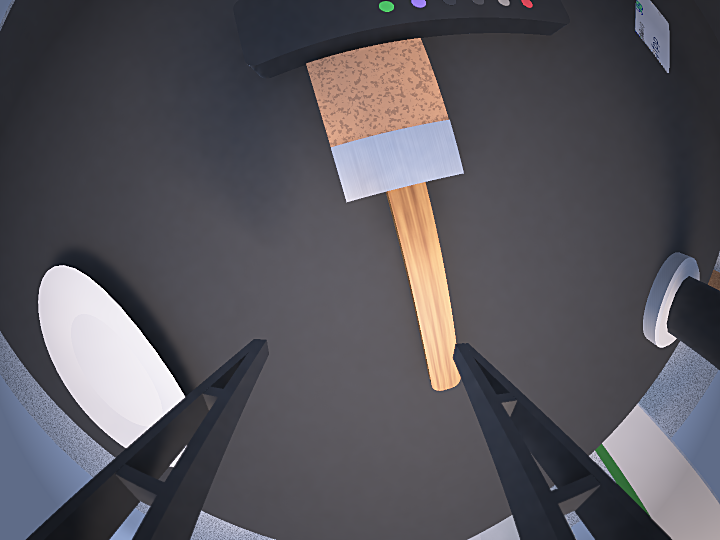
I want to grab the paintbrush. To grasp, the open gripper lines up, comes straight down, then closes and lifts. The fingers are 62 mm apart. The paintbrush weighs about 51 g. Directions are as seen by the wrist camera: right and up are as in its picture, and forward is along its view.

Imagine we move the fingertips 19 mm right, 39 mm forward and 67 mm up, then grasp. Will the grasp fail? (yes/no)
no

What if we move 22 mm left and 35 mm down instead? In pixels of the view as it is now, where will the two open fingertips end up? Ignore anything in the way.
[222, 425] and [384, 441]

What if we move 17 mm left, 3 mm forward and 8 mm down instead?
[229, 363] and [403, 373]
